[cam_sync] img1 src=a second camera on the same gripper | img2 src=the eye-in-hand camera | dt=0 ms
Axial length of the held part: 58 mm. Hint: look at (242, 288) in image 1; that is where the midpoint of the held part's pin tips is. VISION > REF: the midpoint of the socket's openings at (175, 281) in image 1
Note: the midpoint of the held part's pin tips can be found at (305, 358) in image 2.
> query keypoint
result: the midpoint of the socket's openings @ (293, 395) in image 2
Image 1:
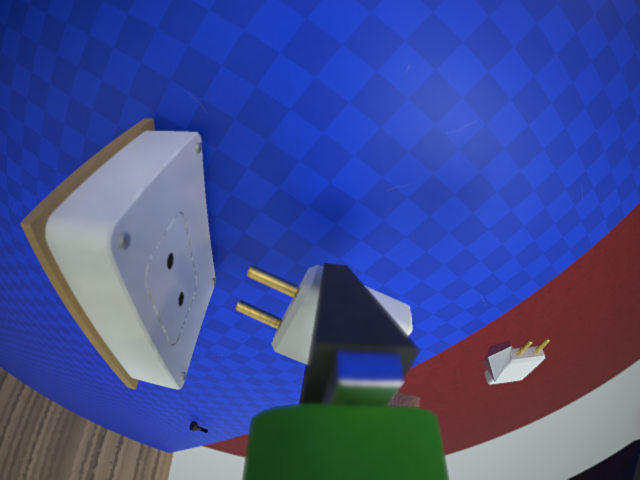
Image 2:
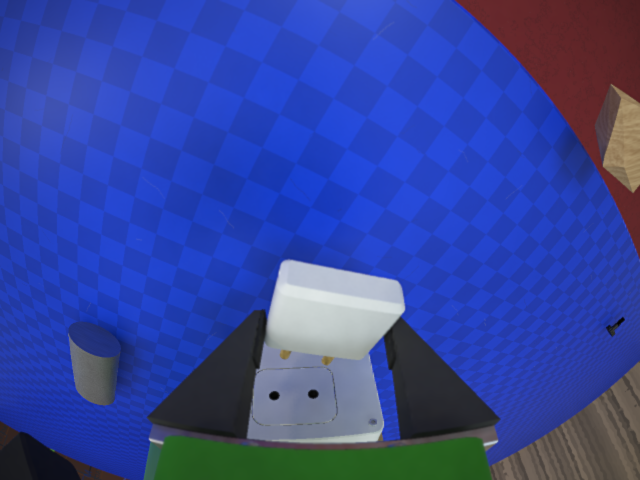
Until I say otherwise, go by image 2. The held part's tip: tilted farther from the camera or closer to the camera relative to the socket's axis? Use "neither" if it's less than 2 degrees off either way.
Farther

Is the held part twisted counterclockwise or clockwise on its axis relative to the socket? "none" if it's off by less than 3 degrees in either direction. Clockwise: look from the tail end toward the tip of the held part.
Clockwise

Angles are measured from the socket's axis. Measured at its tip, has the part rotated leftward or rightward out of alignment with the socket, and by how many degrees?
Leftward, 13.4°

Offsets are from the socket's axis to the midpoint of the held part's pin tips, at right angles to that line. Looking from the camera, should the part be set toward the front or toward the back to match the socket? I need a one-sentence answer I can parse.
It should be set toward the front.

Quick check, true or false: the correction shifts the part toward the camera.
True
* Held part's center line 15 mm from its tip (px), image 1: (280, 305)
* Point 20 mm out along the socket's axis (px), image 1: (231, 290)
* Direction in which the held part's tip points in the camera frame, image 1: [-0.91, -0.42, -0.07]
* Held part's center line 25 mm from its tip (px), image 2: (319, 333)
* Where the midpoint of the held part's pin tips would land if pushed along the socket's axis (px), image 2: (307, 382)
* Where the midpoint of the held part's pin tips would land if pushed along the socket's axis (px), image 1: (186, 279)
